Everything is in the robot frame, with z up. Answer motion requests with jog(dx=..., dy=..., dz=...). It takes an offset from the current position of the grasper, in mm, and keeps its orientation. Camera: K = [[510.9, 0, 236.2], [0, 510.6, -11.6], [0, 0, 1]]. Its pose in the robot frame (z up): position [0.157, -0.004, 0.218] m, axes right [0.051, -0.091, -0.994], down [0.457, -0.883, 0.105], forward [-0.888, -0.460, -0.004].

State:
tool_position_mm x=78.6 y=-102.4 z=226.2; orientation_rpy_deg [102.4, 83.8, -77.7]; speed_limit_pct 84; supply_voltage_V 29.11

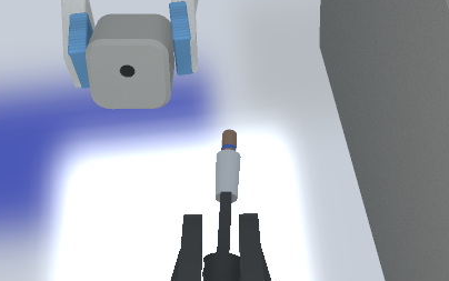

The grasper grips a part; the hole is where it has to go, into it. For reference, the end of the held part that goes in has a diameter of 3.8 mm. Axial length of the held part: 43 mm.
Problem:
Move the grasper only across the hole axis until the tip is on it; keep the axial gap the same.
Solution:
jog(dx=-0.7, dy=3.9, dz=30.0)

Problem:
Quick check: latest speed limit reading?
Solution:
84%

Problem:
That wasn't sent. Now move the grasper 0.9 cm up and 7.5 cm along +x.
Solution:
jog(dx=75.0, dy=0.0, dz=9.0)
